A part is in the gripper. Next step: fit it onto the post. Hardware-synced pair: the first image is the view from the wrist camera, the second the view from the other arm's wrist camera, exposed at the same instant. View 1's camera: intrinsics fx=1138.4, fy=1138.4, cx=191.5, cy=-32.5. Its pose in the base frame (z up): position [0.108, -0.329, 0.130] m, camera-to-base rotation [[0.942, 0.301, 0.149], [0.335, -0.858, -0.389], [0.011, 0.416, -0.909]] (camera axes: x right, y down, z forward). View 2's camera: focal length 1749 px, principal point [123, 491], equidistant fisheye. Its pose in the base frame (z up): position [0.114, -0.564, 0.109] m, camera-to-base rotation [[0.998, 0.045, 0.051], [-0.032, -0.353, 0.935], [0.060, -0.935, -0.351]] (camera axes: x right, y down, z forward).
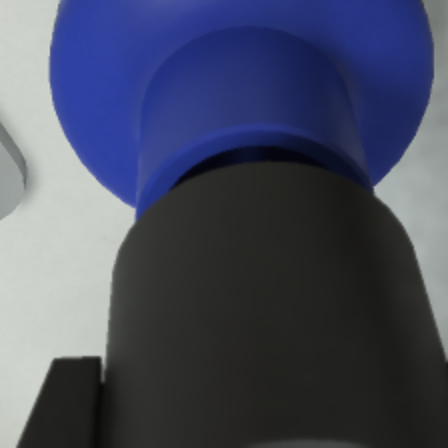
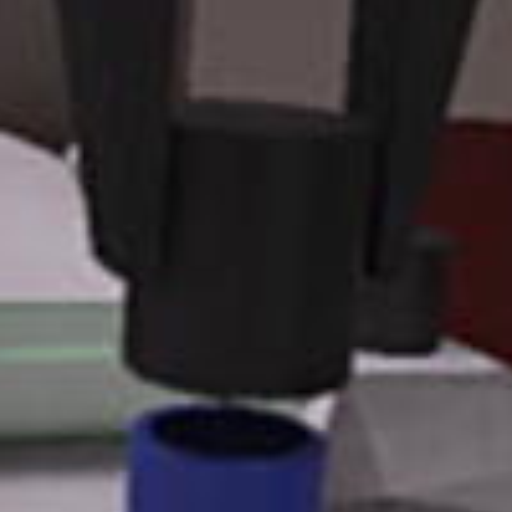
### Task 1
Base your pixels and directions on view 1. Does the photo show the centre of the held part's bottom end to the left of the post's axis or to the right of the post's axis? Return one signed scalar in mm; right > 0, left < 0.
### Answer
0
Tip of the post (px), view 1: [257, 230]
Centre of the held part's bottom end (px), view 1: [264, 288]
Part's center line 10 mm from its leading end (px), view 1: [274, 379]
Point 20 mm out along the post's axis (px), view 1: [274, 406]
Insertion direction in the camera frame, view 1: [-0.01, -0.42, 0.91]
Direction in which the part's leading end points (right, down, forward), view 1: [-0.01, -0.42, 0.91]
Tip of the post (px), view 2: [229, 431]
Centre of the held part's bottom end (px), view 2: [236, 368]
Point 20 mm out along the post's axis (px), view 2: [243, 251]
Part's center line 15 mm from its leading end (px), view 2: [247, 231]
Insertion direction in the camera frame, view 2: [-0.06, 0.93, 0.35]
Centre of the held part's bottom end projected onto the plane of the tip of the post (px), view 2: [231, 432]
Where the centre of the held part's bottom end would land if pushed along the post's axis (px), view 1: [259, 232]
